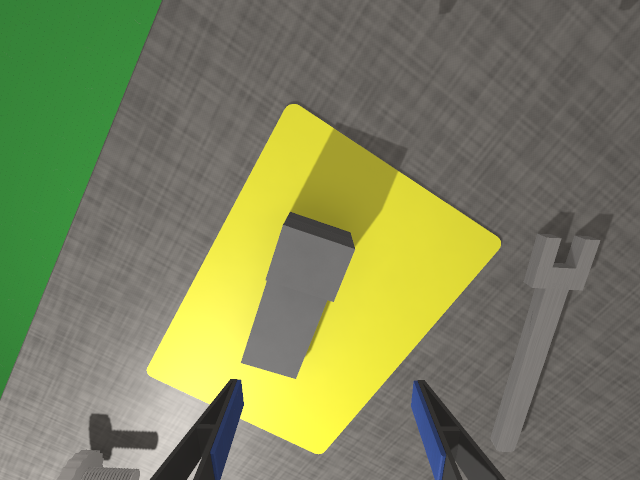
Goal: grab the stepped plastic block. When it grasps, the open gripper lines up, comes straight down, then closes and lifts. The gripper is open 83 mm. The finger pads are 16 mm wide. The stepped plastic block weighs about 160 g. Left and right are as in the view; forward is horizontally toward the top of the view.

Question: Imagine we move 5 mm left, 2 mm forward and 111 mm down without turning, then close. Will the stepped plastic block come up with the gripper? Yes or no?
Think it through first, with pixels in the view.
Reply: Open fingertips: (272, 285) and (370, 285)
Their height above the table: 9 mm
Way in: a finger hits the stepped plastic block at (270, 298).
Answer: No
